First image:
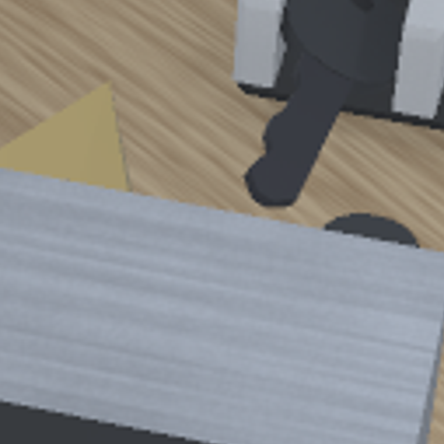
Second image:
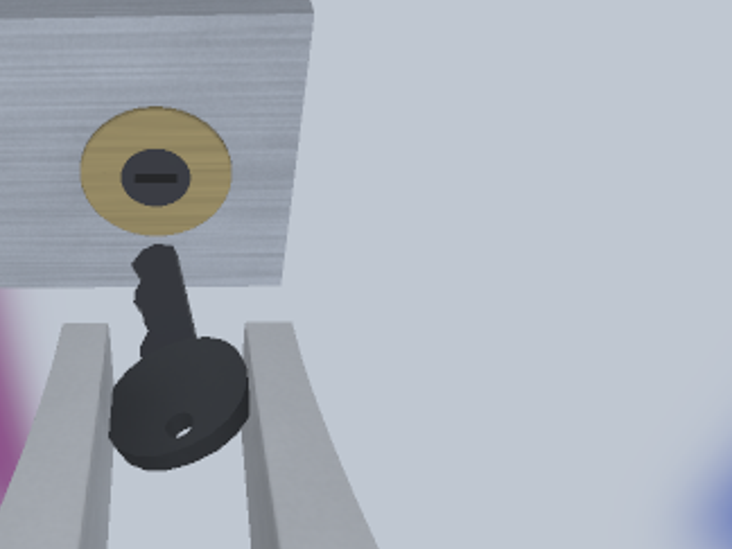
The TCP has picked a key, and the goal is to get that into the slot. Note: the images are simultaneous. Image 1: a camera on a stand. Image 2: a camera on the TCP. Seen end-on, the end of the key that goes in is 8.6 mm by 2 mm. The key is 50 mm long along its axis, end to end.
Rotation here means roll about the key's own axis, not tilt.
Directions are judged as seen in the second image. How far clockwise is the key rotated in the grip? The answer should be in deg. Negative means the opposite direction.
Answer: -23
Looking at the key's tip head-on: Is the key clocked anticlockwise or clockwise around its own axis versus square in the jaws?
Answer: clockwise
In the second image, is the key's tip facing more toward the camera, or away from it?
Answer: away
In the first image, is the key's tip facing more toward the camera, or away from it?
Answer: toward
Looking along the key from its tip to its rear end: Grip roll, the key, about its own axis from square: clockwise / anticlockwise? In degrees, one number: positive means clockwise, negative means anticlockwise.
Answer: 23
